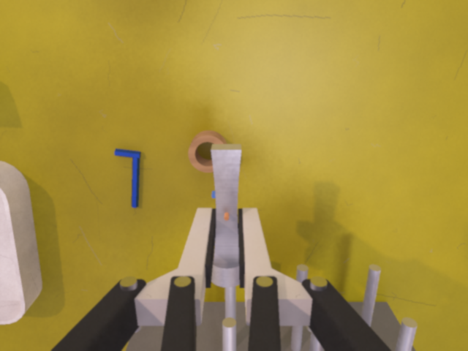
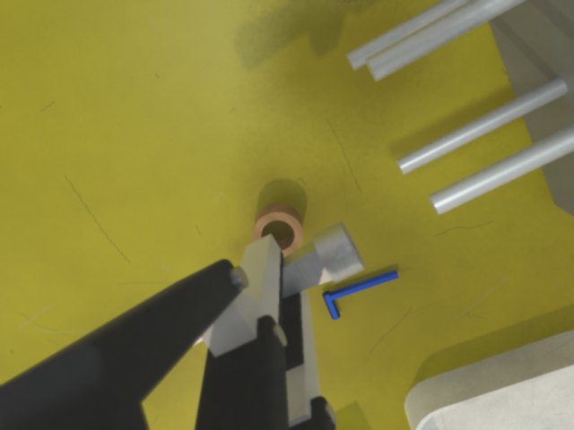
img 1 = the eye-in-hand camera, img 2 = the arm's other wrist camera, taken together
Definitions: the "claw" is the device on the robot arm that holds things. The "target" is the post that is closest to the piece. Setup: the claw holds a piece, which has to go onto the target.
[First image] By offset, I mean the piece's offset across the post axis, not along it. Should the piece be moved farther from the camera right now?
No
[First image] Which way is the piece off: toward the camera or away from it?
Away from the camera, 1.0 mm.
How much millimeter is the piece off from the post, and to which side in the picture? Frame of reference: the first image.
0.7 mm to the left
